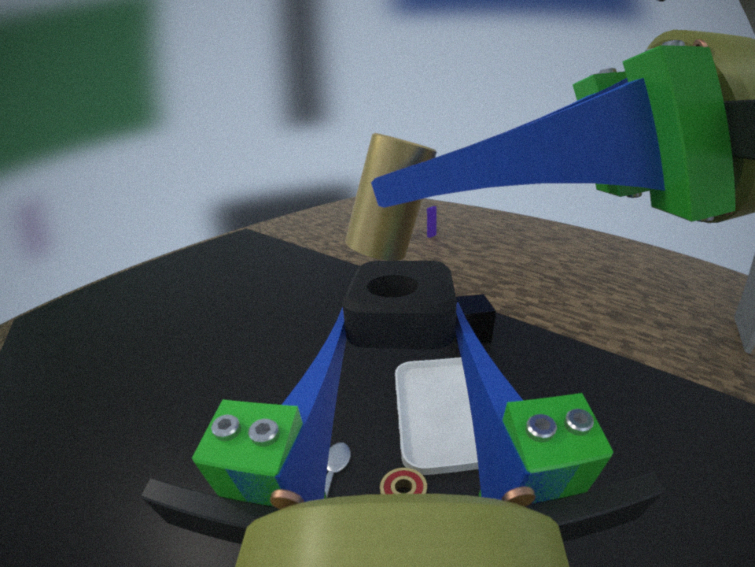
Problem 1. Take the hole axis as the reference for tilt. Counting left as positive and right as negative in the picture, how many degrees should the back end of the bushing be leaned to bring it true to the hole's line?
18°
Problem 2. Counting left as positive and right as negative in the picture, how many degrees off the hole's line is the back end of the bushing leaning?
-18°
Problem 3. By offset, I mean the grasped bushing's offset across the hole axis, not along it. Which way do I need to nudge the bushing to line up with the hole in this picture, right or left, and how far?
Right, 4.8 mm
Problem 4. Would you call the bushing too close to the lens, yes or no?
Yes
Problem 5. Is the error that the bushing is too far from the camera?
No
